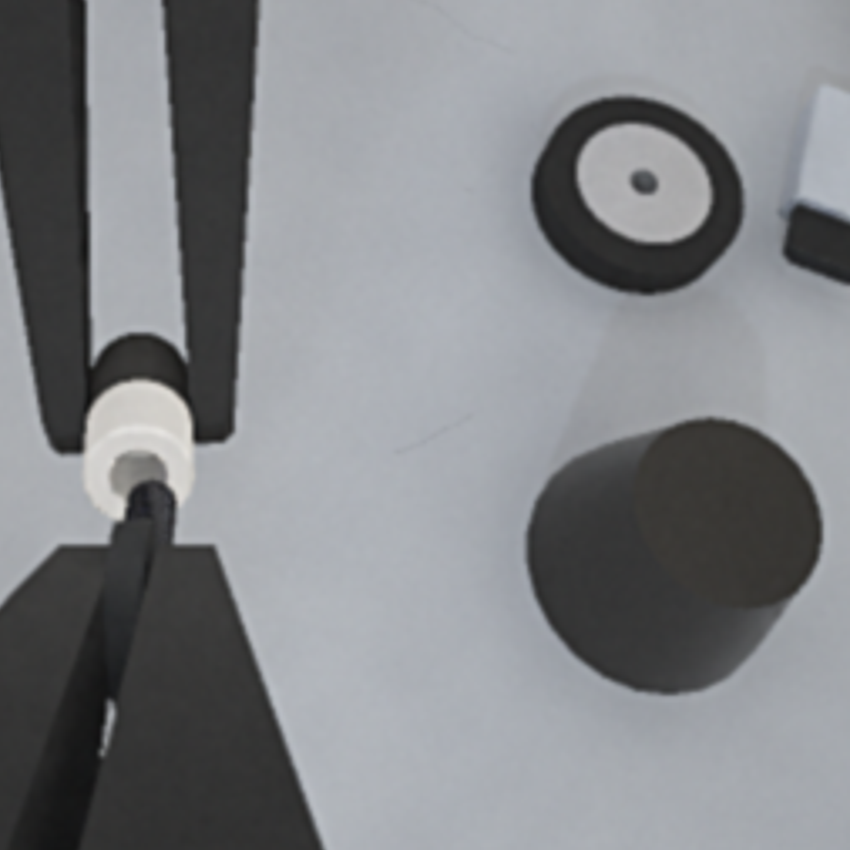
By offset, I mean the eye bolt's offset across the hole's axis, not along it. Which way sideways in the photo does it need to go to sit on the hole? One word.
left
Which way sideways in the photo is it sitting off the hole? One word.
right
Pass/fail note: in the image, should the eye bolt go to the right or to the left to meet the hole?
To the left
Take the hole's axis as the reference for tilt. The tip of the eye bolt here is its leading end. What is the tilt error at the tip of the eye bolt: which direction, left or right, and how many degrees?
Right, 5°
